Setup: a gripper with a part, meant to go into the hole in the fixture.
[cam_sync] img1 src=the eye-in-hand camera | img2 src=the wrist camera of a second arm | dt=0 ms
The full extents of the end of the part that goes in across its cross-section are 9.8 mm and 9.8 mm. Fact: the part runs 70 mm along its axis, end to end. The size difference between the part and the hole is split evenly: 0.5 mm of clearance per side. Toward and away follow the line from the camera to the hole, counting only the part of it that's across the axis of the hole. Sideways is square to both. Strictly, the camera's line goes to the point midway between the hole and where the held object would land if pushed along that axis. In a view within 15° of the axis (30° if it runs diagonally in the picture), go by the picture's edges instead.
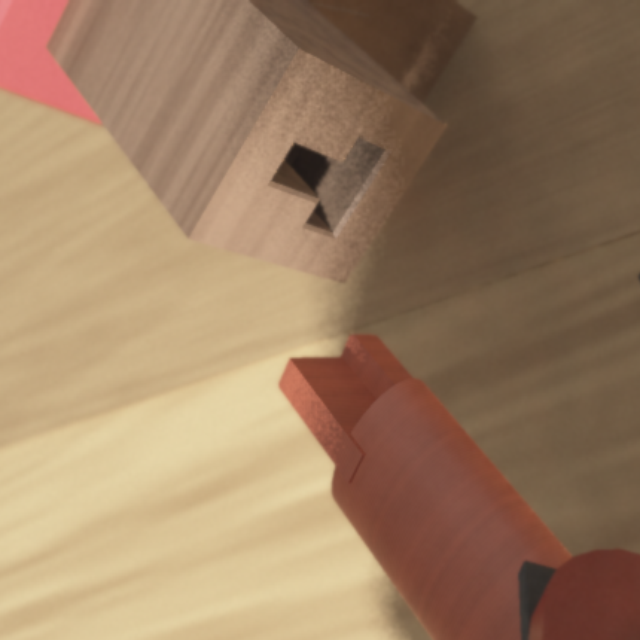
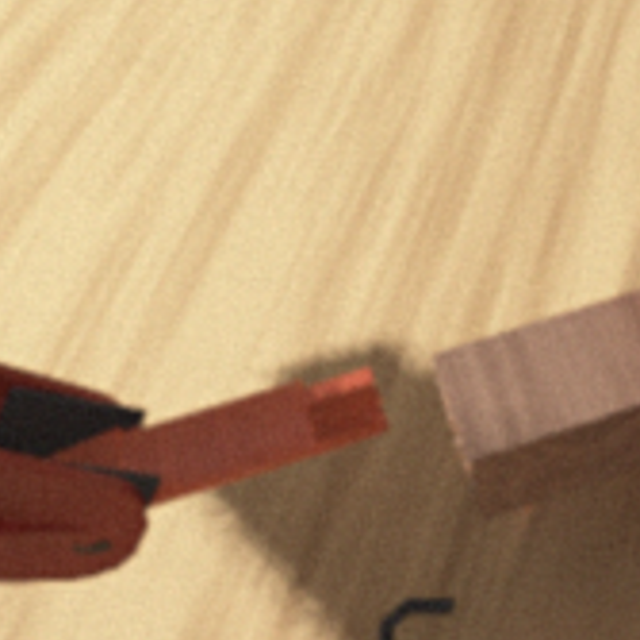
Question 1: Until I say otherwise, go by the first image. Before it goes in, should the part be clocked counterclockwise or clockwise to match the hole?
clockwise
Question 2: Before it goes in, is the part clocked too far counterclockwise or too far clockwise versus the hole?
counterclockwise
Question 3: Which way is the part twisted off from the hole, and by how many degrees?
Counterclockwise, 11°
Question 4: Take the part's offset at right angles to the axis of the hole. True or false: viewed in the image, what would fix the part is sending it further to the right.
True
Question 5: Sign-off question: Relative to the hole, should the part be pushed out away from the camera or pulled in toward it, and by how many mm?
In toward the camera, 10.8 mm
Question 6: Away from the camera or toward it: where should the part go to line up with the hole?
Toward it
